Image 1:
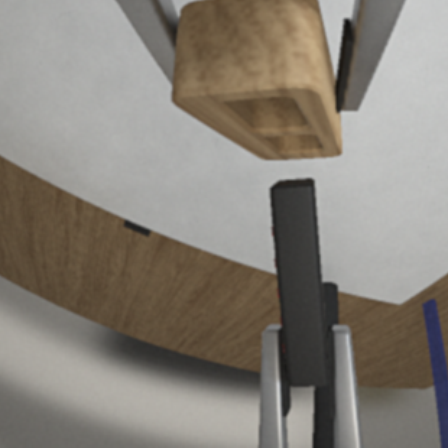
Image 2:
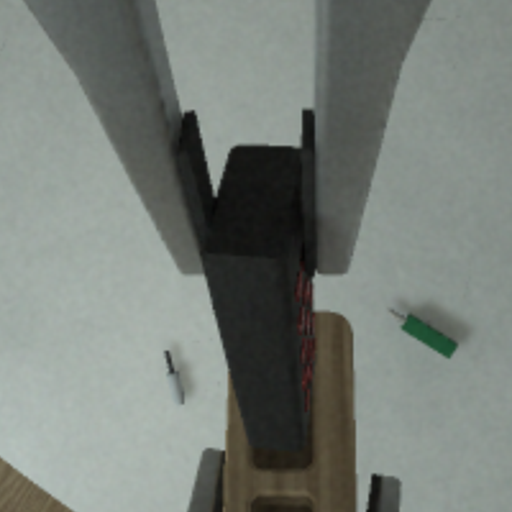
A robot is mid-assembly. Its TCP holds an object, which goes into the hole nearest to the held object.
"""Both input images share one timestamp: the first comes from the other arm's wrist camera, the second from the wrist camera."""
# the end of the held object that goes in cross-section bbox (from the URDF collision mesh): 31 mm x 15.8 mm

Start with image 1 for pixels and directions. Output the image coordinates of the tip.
(293, 181)
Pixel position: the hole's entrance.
(294, 145)
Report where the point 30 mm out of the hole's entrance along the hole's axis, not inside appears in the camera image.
(297, 223)
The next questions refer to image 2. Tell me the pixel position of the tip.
(283, 401)
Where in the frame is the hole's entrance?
(282, 414)
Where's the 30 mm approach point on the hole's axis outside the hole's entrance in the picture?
(276, 382)
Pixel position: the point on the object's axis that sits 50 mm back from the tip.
(268, 296)
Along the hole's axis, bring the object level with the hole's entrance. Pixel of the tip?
(285, 414)
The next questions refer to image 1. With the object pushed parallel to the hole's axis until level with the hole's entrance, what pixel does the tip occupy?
(292, 145)
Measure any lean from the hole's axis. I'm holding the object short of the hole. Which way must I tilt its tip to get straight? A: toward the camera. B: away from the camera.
B
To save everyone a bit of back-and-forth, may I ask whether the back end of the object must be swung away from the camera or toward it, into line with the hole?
Toward
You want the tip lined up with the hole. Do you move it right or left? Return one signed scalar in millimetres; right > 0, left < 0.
+0.8
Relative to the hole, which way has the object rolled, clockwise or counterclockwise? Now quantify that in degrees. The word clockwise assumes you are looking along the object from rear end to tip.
clockwise, 6°
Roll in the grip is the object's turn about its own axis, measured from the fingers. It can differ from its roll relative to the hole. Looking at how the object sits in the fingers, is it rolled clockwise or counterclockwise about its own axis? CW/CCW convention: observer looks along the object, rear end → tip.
clockwise
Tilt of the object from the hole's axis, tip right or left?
left
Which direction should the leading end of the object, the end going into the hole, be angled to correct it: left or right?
right
